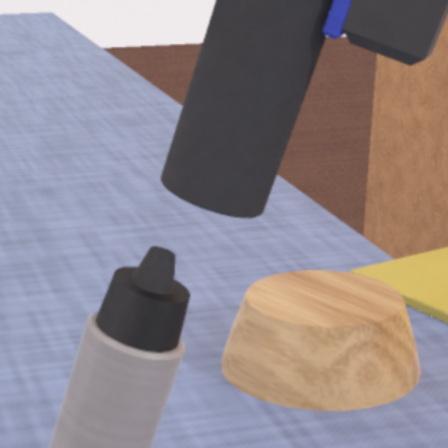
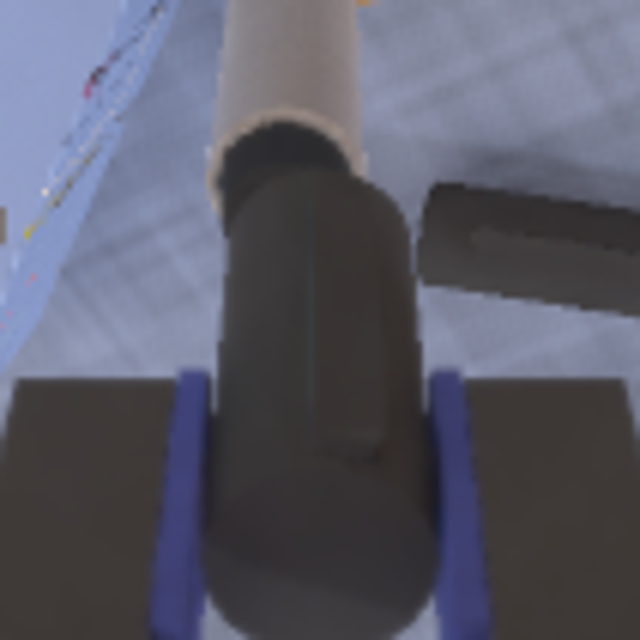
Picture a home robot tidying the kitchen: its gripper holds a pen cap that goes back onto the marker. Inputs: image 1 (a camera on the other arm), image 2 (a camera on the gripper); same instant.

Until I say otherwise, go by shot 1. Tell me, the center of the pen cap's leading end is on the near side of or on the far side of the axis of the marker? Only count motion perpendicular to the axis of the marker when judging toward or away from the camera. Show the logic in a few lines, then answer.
Shot 1: leading end at (211,196), marker at (162,252)
Shot 2: leading end at (319,250), marker at (283,247)
Let g be the gap along the axis, d the offset away from shot 1's camera, and s the offset to the right in shot 1
s ≈ 4.1 mm
In shot 1 it looks 9.6 mm out along the axis: 0.95 g + 0.32 d = 9.6
In shot 2 it looks 0.1 mm out along the axis: 0.48 g - 0.85 d - 0.21 s = 0.1
Solving: g = 8.8 mm, d = 3.8 mm
So: Far side

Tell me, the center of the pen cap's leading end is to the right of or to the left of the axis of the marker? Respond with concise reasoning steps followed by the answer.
Leading end at (211,196), marker at (162,252)
Gap along the axis ≈ 8.9 mm
Pushed straight on, it lands at (192,253)
Its miss has a component of 28.5 px right
Scale that way ≈ 6.95 px/mm
Offset = 28.5 / 6.95 = 4.1 mm
So: Right

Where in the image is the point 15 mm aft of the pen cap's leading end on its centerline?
(245,93)

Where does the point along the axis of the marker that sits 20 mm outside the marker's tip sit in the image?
(206,117)

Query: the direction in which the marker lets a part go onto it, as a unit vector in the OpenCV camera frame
[-0.30, 0.84, 0.45]

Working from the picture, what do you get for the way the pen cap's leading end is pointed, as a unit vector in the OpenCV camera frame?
[-0.30, 0.84, 0.45]

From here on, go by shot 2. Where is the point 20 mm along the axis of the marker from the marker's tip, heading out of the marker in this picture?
(278,368)

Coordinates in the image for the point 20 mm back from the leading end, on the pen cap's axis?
(319,380)

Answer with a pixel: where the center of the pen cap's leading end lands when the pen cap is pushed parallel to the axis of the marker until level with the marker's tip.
(319,202)
